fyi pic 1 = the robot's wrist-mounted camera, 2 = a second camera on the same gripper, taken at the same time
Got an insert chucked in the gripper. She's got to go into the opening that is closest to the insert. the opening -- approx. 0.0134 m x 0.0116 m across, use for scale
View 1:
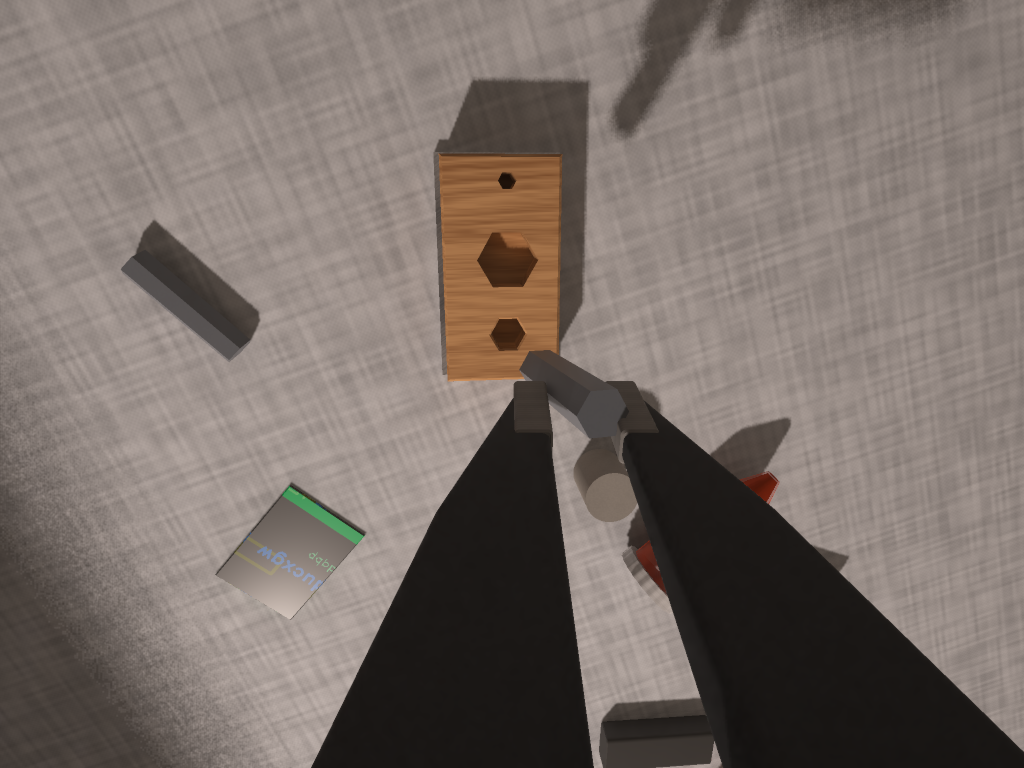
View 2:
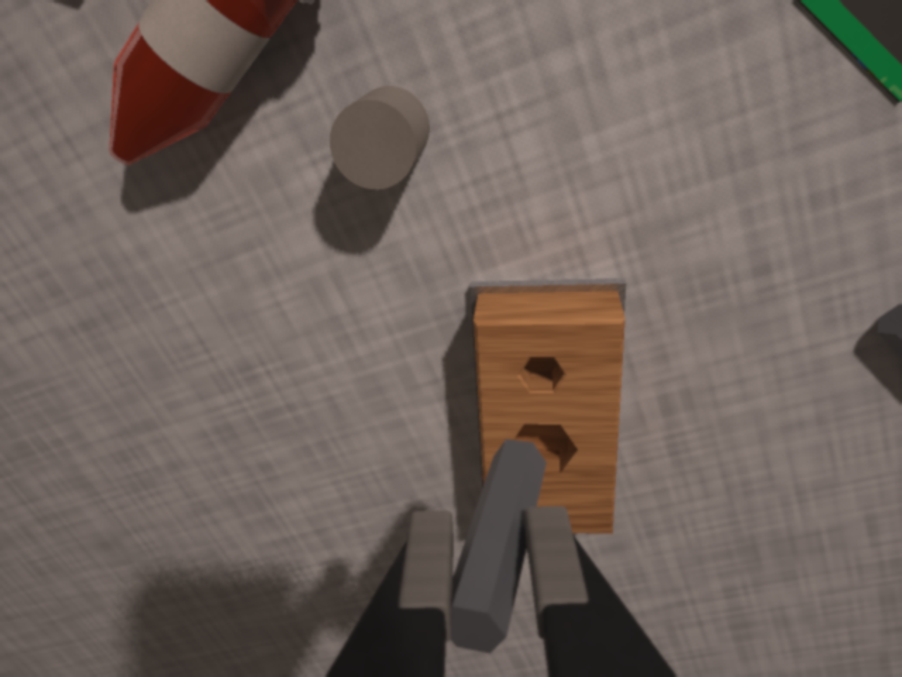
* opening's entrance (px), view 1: (508, 334)
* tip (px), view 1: (539, 368)
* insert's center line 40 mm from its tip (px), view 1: (588, 403)
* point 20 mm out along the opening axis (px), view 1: (513, 345)
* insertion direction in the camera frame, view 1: [-0.09, -0.28, 0.96]
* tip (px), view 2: (519, 459)
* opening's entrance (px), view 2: (541, 375)
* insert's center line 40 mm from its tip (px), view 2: (482, 590)
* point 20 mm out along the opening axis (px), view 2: (542, 412)
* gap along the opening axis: 44 mm
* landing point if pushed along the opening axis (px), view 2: (522, 368)
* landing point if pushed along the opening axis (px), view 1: (523, 339)
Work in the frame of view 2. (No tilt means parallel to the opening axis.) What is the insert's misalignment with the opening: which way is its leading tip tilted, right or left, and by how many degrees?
Right, 9 degrees
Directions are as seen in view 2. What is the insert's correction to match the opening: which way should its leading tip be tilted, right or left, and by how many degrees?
Left, 9 degrees
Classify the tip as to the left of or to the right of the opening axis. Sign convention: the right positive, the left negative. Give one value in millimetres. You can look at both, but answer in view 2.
-6
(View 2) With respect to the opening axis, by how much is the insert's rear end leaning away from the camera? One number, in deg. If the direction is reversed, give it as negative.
2
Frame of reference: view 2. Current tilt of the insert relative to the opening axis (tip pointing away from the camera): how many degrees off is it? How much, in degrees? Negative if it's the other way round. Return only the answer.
-2
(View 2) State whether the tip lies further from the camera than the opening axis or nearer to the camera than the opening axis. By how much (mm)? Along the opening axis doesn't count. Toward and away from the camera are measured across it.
nearer, 2 mm
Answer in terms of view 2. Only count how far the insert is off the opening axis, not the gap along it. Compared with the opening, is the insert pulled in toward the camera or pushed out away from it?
Pulled in
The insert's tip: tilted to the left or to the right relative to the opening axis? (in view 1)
left
